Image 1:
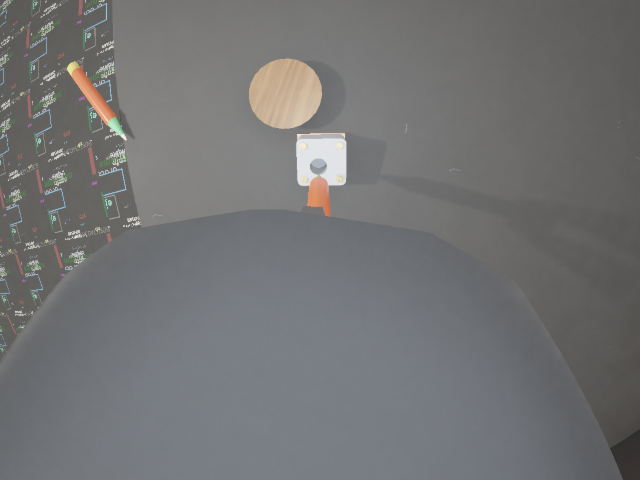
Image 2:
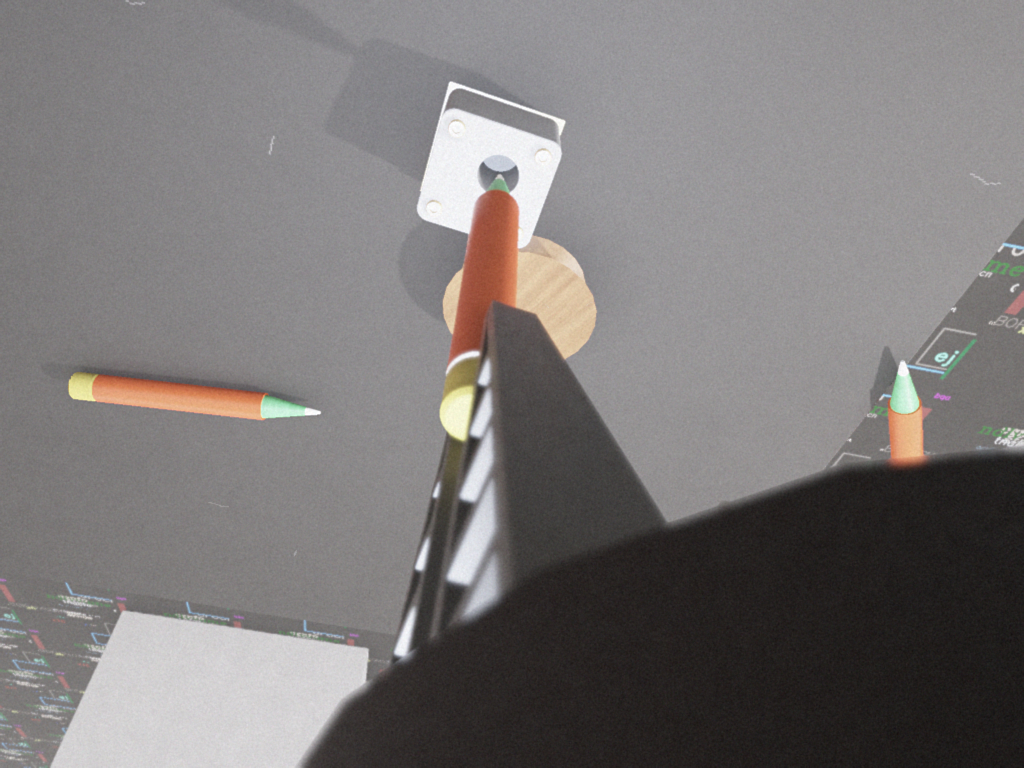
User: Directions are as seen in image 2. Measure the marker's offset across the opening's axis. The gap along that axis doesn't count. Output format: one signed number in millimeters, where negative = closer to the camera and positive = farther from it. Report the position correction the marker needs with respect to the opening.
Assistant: 4.0
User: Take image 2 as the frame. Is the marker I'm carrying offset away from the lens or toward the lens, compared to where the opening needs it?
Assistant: It's offset toward the lens.
